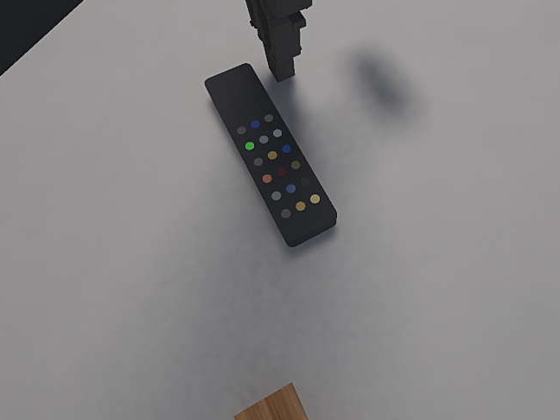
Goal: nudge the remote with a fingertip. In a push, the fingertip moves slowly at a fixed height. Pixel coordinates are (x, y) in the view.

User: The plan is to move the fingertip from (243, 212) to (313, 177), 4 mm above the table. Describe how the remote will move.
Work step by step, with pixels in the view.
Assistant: In the view, it goes mostly right.
The center of mass is at (267, 148).
The push's line passes below the center of mass.
Pushing right, below the center of mass, turns it counterclockwise.
Answer: It slides, and turns counterclockwise by about 30° (seen from above).
